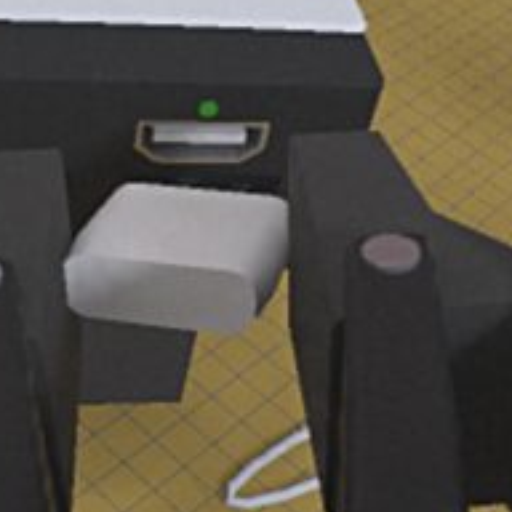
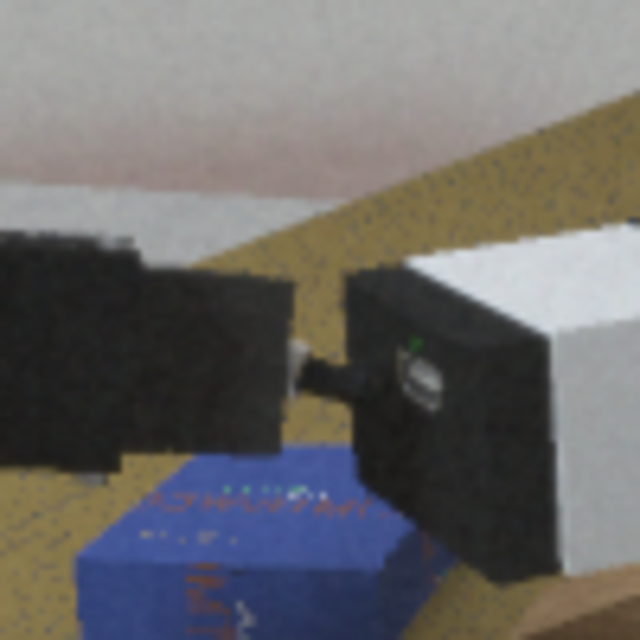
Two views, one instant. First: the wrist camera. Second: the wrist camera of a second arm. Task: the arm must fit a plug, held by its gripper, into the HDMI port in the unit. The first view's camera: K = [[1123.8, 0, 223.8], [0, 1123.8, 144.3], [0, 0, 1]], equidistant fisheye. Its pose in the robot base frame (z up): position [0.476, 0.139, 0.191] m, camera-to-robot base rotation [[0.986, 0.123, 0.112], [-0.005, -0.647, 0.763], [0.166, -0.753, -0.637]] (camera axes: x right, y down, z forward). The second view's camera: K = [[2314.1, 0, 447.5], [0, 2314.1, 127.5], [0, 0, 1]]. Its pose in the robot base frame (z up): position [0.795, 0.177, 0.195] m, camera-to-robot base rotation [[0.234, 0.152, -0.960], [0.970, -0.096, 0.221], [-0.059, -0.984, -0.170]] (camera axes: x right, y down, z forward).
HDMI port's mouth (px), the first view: (201, 142)
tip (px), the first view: (223, 189)
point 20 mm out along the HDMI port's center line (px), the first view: (230, 265)
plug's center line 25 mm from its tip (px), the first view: (163, 283)
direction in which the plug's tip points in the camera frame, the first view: [0.22, -0.32, 0.92]
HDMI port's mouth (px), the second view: (419, 380)
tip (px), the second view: (365, 390)
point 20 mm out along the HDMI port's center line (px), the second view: (284, 404)
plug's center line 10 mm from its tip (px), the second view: (295, 371)
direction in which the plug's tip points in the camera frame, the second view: [0.97, 0.26, -0.02]
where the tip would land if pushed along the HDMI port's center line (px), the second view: (422, 380)
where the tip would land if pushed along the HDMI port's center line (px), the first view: (210, 139)

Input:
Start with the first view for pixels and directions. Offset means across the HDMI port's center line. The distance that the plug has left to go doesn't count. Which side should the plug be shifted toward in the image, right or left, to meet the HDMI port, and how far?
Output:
Left, 1 mm

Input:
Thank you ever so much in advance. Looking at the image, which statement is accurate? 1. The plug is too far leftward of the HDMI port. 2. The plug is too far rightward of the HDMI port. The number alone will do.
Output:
2

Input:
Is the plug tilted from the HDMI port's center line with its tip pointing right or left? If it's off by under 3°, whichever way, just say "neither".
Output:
right

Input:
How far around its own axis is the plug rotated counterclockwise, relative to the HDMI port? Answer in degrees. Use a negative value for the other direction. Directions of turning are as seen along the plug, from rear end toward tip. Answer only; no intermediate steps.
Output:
9.8

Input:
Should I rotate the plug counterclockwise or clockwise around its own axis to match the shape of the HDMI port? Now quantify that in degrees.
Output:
clockwise, 9.8°

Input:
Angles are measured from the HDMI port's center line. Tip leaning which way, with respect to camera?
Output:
Away from the camera.
